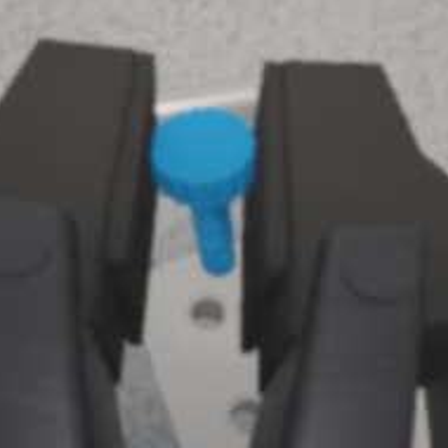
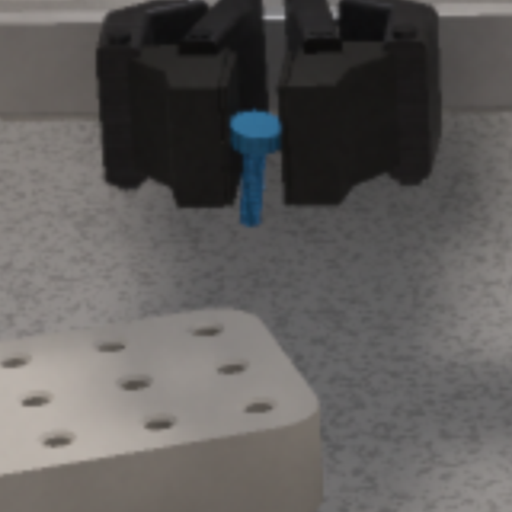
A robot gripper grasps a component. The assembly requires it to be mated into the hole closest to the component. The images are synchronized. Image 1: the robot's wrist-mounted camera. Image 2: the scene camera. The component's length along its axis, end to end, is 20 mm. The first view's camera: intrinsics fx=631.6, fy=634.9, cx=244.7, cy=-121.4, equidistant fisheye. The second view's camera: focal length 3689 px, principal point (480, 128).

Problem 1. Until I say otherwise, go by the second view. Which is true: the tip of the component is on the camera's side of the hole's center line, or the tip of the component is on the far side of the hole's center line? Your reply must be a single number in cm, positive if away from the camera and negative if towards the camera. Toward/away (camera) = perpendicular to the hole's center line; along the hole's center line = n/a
+0.53
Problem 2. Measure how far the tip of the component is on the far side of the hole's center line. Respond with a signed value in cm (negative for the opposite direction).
+0.53
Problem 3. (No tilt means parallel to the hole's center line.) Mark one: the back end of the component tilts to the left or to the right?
right
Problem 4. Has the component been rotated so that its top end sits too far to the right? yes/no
yes
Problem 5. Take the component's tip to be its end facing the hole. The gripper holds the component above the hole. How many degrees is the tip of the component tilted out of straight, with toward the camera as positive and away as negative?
-10°
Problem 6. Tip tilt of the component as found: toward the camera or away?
As found, the tip is tilted 10° away from the camera.
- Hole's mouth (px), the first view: (208, 311)
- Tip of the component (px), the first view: (218, 263)
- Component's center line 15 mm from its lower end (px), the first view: (206, 180)
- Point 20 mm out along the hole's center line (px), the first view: (213, 266)
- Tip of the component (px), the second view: (249, 221)
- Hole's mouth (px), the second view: (258, 404)
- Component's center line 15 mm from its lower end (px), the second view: (255, 149)
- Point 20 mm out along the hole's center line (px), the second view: (252, 303)
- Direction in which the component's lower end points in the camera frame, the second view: [-0.09, 0.86, 0.50]
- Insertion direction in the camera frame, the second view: [0.03, 0.94, 0.35]
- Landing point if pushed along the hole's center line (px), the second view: (259, 392)
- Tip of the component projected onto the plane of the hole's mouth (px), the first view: (207, 341)
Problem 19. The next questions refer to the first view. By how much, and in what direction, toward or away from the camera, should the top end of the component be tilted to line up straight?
9° toward the camera
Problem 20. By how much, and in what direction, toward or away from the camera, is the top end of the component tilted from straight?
9° away from the camera
